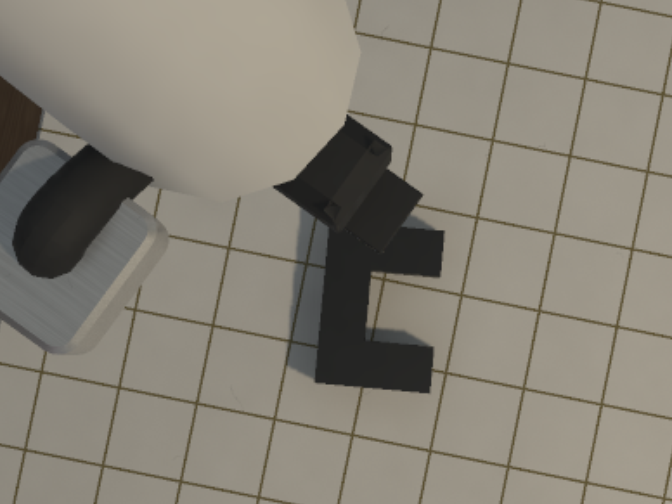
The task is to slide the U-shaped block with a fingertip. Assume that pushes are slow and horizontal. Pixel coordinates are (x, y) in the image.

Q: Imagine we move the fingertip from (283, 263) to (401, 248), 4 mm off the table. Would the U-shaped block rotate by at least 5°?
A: Yes.

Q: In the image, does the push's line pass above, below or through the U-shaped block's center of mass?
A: Above it

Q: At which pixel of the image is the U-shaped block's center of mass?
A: (371, 306)

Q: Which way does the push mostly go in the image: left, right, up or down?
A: right
